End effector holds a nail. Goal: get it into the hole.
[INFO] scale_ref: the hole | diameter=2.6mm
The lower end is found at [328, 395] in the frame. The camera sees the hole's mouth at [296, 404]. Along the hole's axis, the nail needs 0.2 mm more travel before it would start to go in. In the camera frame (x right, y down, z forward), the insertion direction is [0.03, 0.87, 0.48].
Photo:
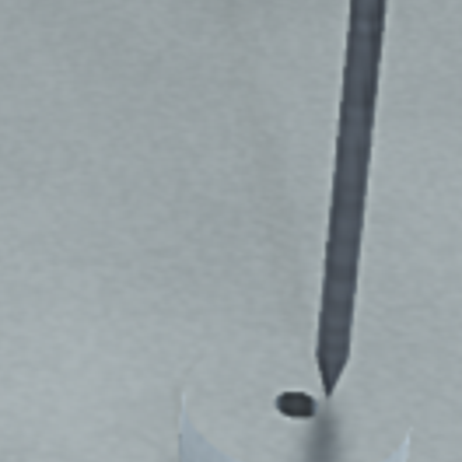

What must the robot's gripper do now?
Shift the nail 1.7 mm to the left and 1.1 mm nearer to the camera. Then slide it straight in.
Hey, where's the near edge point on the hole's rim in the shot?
[295, 418]
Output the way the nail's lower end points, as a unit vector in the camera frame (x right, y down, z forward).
[0.03, 0.87, 0.48]
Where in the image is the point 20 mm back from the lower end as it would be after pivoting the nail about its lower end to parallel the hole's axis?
[357, 110]
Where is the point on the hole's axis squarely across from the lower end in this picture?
[296, 402]
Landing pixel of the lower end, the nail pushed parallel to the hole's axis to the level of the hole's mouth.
[327, 397]
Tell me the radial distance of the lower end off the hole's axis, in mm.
2.1 mm
